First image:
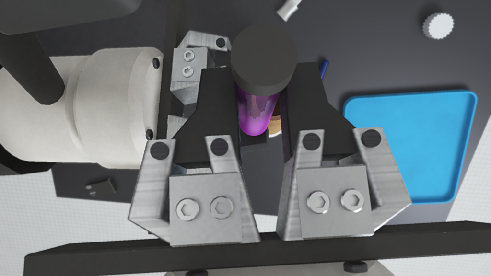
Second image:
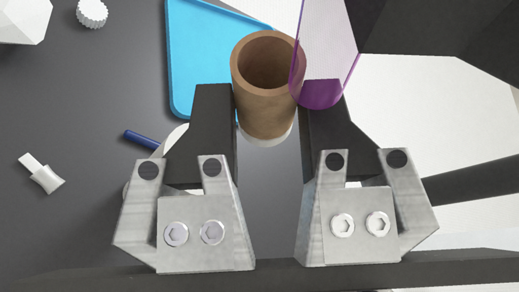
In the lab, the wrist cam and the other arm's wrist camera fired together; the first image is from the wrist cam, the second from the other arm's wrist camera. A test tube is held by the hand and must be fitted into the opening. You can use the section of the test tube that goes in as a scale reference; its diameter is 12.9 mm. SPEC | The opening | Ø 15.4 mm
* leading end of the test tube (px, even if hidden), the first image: (253, 121)
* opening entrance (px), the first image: (273, 99)
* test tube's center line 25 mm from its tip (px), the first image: (256, 104)
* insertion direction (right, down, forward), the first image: [0.01, 0.19, 0.98]
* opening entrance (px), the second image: (268, 61)
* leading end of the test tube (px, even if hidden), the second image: (314, 87)
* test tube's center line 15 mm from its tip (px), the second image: (327, 46)
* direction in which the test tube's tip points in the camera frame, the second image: [-0.01, 0.36, 0.93]
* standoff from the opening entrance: 1.3 mm
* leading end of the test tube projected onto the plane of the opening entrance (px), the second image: (313, 90)
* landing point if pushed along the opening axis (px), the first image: (253, 122)
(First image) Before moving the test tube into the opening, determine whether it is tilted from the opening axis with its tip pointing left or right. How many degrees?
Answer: 2° left
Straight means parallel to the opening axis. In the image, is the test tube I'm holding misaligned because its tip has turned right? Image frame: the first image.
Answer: No
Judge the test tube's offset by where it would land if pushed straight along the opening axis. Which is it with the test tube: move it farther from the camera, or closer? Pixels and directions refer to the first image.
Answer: Move it farther from the camera, 11.5 mm.
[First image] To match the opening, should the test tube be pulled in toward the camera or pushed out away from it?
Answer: Pushed out
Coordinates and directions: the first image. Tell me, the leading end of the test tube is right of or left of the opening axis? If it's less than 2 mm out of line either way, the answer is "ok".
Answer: left
